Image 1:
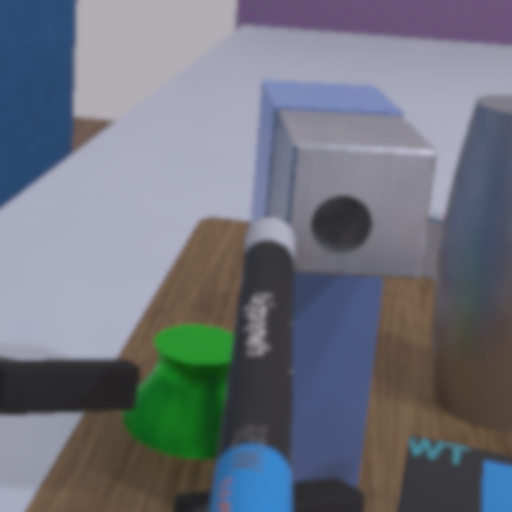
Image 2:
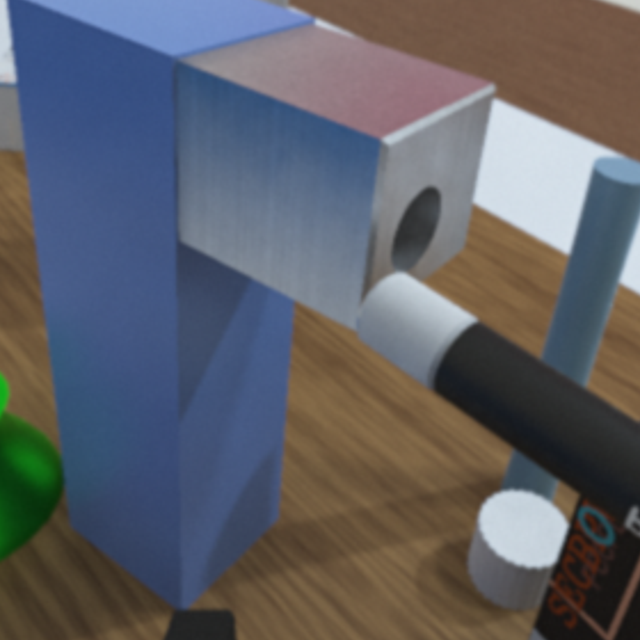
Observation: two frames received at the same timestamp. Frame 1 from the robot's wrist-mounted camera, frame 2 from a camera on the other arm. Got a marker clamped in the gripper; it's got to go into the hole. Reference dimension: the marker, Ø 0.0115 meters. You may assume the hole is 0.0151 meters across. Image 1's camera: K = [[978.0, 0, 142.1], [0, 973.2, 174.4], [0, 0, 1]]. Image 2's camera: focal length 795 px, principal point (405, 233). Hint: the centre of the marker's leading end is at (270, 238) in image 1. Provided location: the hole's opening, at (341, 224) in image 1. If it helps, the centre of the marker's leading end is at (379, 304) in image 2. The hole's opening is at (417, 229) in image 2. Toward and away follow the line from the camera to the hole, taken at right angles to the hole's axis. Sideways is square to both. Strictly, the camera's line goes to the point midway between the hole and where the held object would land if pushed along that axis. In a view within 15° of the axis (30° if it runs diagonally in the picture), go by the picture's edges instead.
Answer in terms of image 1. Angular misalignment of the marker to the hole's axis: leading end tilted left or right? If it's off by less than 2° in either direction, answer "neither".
Right
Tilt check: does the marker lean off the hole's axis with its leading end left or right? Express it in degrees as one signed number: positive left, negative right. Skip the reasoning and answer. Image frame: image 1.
-7
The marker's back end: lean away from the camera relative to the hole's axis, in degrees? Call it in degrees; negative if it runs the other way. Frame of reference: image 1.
0
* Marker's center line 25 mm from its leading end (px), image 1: (267, 282)
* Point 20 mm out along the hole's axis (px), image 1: (356, 253)
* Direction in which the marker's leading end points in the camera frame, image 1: [0.15, -0.32, 0.94]
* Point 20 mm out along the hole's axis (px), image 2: (528, 278)
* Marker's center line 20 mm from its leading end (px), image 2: (491, 379)
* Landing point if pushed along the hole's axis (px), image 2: (351, 290)
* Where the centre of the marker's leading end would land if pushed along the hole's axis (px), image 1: (268, 231)
